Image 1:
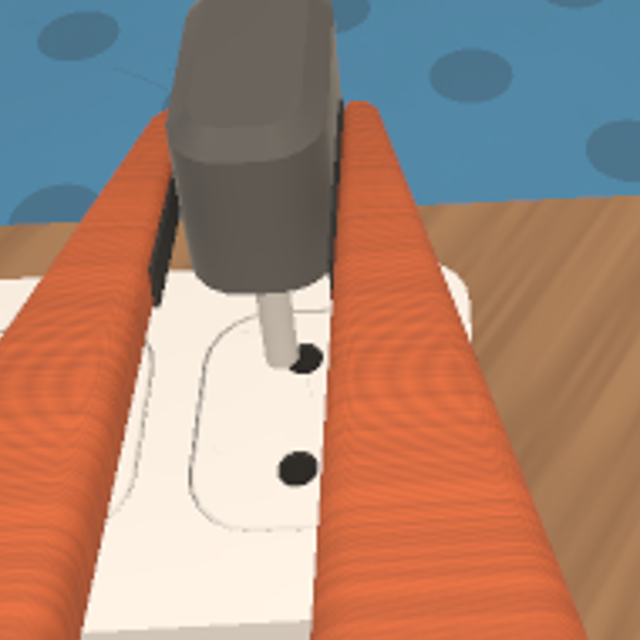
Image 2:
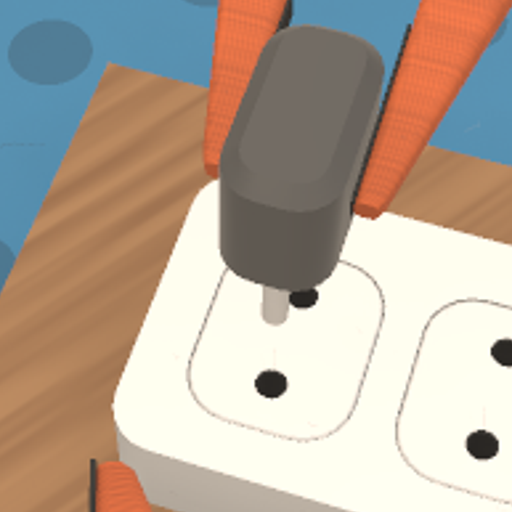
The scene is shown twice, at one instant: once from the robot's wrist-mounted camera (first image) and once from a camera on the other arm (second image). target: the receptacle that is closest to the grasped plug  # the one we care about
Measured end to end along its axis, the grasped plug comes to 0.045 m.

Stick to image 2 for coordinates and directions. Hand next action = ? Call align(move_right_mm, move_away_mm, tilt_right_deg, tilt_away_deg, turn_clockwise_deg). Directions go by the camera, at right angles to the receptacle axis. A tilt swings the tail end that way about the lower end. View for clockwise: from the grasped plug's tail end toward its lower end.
align(0.0, 0.0, 0, 0, 0)
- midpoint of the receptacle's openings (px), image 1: [301, 411]
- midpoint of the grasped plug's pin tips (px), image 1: [286, 301]
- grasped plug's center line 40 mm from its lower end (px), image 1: [255, 76]
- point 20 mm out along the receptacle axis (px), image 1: [288, 319]
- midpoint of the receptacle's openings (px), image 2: [287, 339]
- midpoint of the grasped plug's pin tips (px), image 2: [291, 268]
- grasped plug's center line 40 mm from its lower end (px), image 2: [302, 121]
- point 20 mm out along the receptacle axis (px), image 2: [291, 279]
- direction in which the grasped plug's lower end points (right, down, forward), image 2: [0.00, 0.53, 0.85]
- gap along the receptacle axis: 23.6 mm
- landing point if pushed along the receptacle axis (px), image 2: [286, 339]
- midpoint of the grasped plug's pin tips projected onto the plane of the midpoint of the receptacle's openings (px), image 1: [301, 411]
